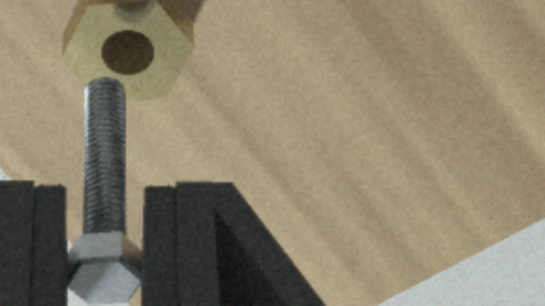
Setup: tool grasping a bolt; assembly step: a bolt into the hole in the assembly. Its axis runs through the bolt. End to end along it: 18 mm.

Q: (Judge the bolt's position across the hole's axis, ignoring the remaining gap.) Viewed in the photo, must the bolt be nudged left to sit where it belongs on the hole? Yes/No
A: No

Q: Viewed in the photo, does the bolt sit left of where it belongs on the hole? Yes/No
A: Yes

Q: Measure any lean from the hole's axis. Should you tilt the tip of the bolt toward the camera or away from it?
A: away

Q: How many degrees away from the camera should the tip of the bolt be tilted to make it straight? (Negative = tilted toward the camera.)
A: 11°
